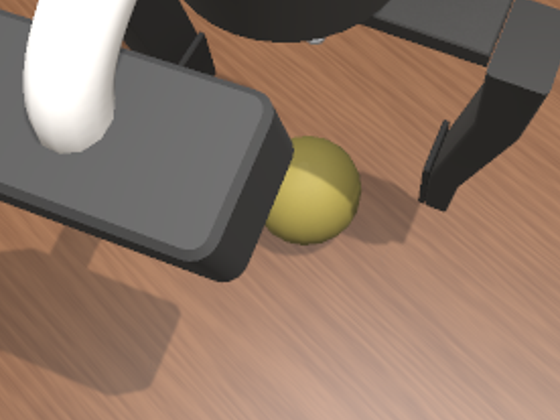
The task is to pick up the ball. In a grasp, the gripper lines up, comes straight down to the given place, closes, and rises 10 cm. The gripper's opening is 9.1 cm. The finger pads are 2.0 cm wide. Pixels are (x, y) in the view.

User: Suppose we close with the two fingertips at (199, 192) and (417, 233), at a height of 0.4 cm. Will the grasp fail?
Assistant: No
